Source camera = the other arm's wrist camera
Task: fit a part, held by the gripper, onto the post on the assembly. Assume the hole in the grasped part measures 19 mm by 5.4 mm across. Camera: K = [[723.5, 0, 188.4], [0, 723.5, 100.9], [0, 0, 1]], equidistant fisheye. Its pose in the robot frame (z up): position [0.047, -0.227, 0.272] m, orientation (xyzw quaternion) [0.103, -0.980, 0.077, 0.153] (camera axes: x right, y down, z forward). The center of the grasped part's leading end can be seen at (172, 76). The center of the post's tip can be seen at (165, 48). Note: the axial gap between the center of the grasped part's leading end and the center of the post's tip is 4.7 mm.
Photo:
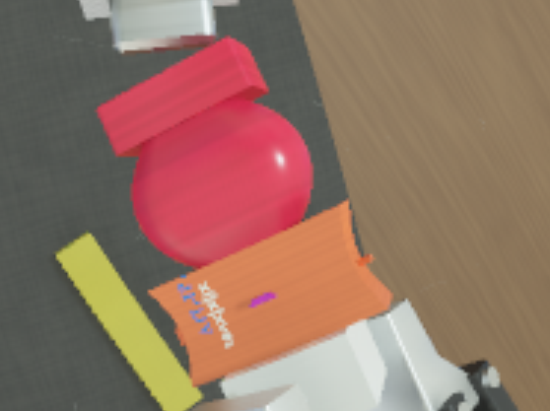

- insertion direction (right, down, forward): [-0.10, -0.97, 0.23]
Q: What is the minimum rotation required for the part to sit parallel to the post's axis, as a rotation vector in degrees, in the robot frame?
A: [-6, 1, -17]
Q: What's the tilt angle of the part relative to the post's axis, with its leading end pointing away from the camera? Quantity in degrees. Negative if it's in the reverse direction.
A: 0
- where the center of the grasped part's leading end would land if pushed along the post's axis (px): (170, 52)
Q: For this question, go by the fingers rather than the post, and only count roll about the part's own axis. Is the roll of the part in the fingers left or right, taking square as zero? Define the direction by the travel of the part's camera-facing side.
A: right
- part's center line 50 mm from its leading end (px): (290, 335)
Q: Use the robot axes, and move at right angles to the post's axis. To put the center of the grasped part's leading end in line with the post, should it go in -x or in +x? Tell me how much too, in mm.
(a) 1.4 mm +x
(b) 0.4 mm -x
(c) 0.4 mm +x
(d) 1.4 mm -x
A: a
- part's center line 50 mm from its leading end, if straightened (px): (201, 359)
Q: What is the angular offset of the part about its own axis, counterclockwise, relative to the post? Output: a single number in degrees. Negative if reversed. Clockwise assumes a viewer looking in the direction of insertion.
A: 21
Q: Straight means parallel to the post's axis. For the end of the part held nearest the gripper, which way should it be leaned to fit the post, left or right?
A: left
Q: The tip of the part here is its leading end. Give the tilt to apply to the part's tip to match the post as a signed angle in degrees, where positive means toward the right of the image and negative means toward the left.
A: +18°
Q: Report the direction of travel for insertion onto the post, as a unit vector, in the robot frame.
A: [0.25, -0.96, -0.13]
